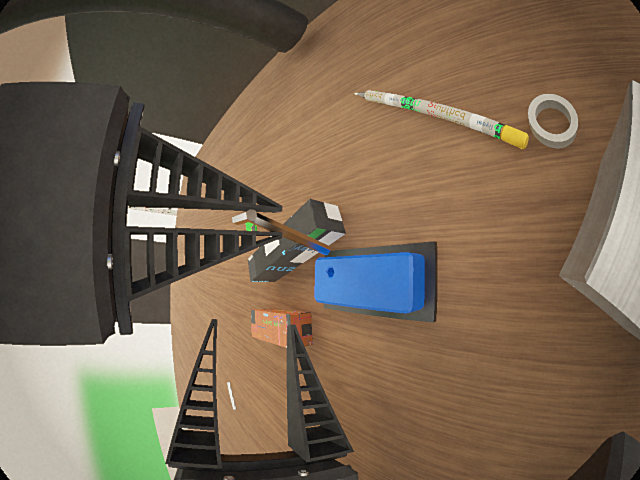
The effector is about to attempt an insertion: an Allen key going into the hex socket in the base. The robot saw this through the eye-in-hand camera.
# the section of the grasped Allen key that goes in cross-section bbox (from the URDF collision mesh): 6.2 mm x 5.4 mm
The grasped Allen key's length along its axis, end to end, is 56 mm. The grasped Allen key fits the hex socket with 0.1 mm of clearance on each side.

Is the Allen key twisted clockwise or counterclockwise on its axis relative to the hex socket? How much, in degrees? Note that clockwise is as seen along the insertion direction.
Can't tell exactly from this view: somewhere between 26 degrees clockwise and 7 degrees counterclockwise. I'd look again from closer, or from another side.
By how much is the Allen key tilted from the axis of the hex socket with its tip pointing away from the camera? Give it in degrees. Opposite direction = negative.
-3
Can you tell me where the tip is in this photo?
(327, 250)
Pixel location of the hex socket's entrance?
(329, 272)
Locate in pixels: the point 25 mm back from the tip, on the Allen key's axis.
(293, 235)
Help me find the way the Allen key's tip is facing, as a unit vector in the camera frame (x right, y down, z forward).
[0.74, 0.35, 0.57]
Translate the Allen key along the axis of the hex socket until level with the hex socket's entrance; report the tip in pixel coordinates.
(331, 251)
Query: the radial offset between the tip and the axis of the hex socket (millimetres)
12.9
